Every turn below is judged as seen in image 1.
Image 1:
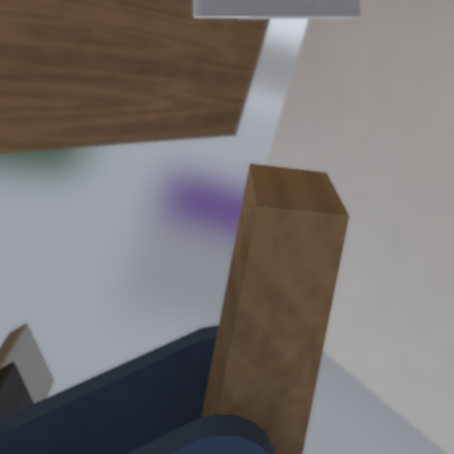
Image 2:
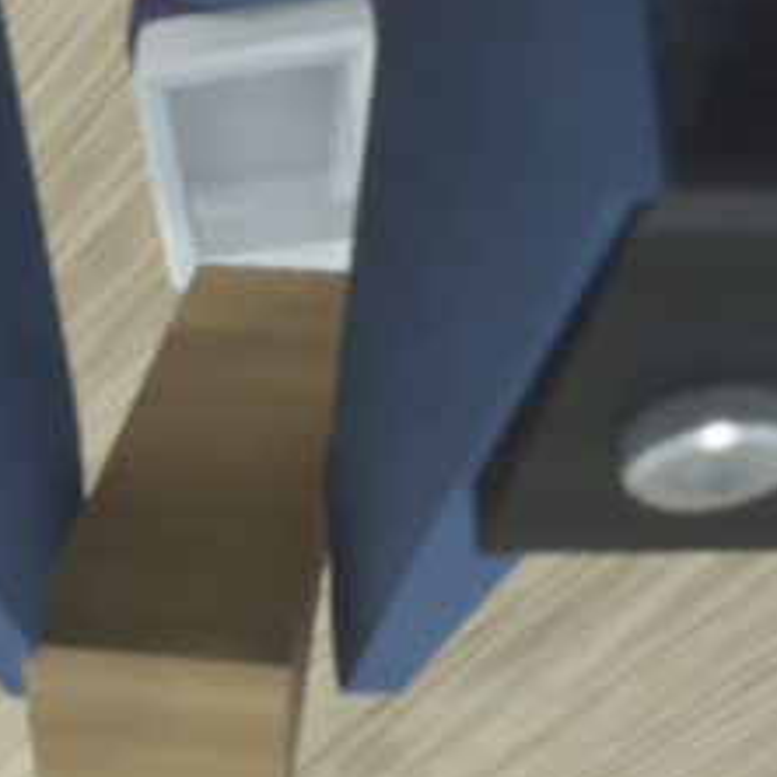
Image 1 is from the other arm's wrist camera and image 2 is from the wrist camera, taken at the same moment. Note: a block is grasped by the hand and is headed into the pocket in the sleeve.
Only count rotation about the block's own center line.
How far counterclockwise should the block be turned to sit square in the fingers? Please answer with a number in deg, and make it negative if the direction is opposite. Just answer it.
-1
